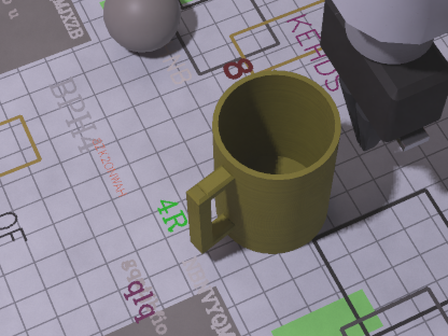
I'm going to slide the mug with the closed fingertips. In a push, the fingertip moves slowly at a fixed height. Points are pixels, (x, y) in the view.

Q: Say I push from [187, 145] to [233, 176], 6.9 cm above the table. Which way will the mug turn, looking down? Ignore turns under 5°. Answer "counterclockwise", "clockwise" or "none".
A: counterclockwise
